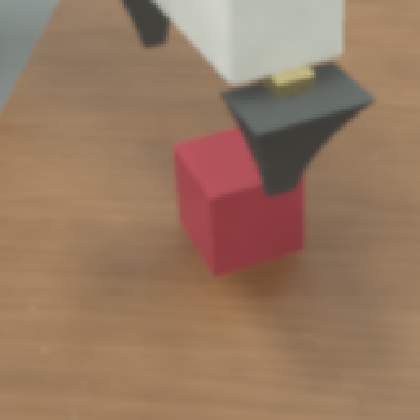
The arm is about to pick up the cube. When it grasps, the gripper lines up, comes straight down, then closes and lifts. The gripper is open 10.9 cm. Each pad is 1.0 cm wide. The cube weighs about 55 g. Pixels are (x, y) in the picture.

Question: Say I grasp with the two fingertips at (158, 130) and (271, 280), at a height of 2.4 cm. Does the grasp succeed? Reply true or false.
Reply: true
